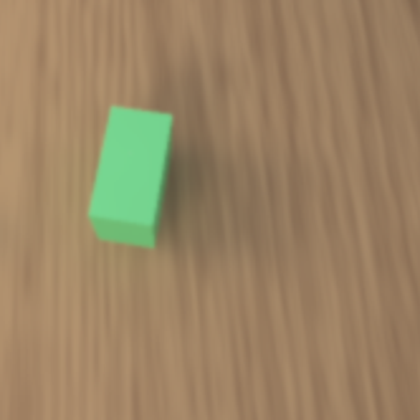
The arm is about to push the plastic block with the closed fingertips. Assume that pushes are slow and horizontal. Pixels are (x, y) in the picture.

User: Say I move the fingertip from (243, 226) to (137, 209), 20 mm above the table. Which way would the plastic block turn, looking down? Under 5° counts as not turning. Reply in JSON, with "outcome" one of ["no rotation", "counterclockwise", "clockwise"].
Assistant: {"outcome": "clockwise"}
